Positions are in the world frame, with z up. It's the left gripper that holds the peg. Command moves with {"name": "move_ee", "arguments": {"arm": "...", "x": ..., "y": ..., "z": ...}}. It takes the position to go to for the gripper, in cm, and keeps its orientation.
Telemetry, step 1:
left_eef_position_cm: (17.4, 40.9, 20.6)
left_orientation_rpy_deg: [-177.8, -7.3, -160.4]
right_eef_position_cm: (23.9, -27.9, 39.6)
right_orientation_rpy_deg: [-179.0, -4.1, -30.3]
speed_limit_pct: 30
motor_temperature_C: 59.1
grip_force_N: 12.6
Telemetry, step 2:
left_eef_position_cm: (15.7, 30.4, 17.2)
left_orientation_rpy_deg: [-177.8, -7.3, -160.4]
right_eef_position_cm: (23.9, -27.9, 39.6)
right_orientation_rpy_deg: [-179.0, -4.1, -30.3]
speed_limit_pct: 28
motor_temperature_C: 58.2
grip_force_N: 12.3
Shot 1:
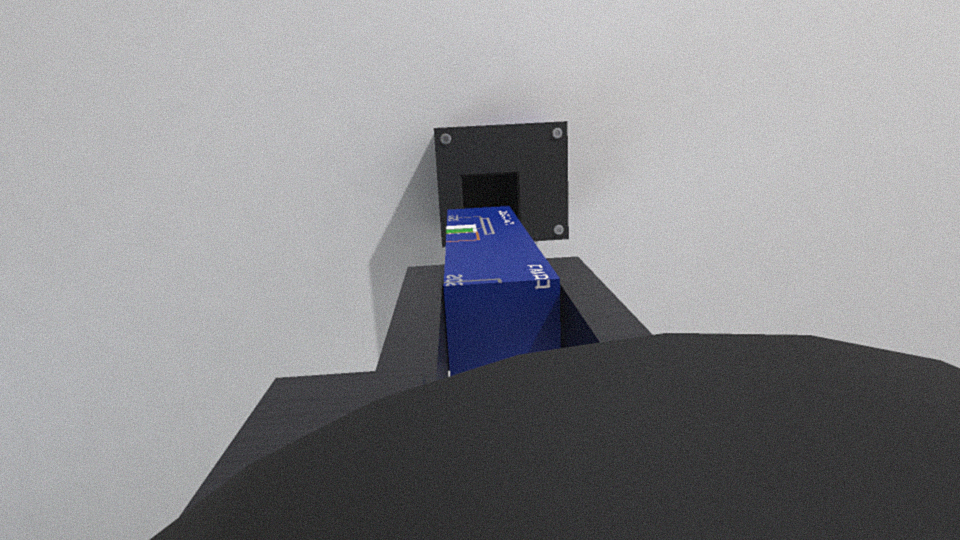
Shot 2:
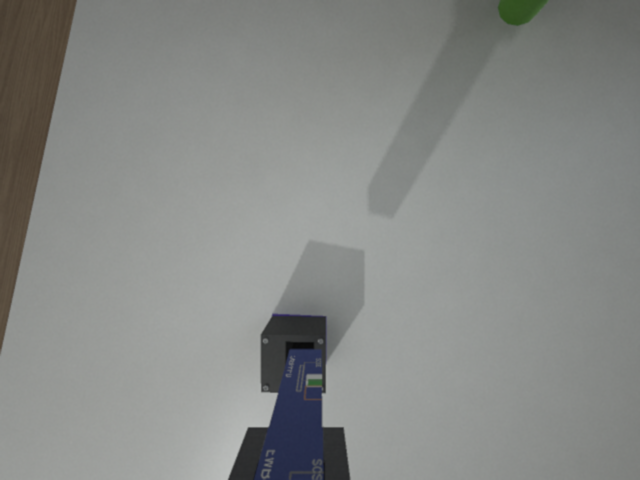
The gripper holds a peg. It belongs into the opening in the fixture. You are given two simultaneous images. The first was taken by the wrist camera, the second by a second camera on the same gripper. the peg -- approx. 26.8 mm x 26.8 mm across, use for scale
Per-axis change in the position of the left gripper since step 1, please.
(-1.7, -10.5, -3.4)
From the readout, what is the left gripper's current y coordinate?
30.4 cm
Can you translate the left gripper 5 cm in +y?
{"name": "move_ee", "arguments": {"arm": "left", "x": 15.7, "y": 35.4, "z": 17.2}}
